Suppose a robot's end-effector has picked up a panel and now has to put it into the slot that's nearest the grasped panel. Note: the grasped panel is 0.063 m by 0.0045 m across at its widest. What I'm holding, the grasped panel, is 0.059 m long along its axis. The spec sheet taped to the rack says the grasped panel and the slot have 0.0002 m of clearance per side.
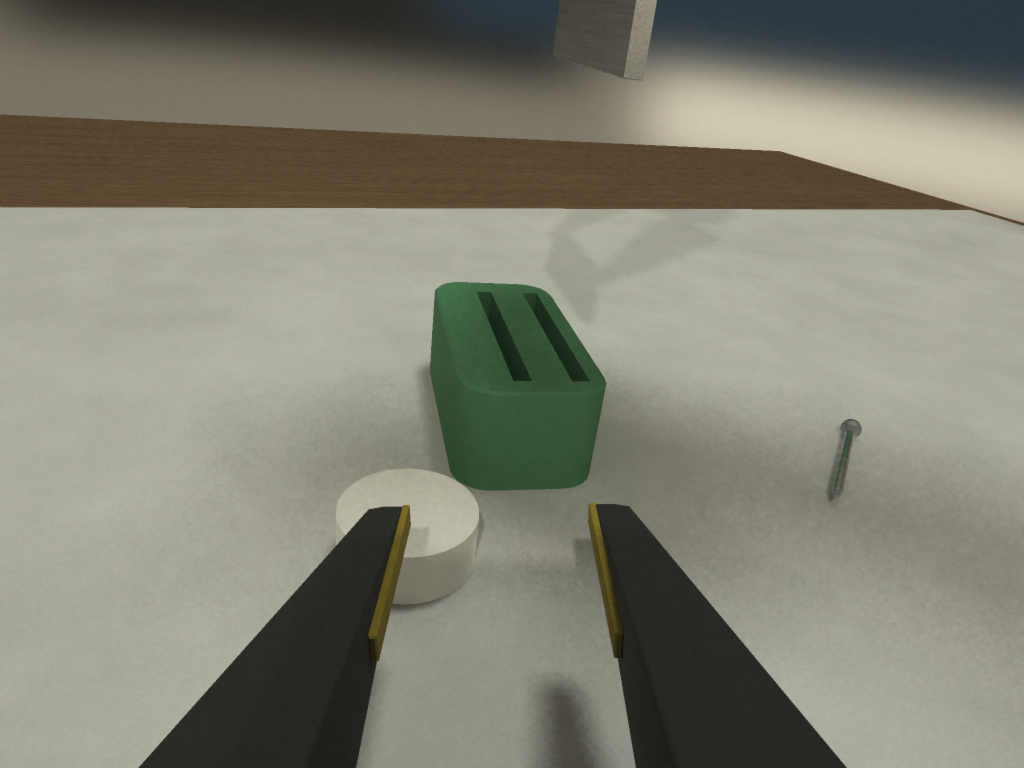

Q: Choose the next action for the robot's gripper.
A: It's lined up and straight, so push it straight in.

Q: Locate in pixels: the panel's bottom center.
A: (591, 66)

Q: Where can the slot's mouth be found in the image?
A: (552, 331)

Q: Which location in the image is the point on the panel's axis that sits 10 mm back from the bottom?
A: (597, 22)

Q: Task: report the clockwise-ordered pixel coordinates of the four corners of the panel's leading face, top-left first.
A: (552, 55), (567, 57), (642, 80), (623, 78)

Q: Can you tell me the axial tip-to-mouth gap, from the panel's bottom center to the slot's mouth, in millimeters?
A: 73.6

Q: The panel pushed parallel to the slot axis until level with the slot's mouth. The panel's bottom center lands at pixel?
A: (552, 331)
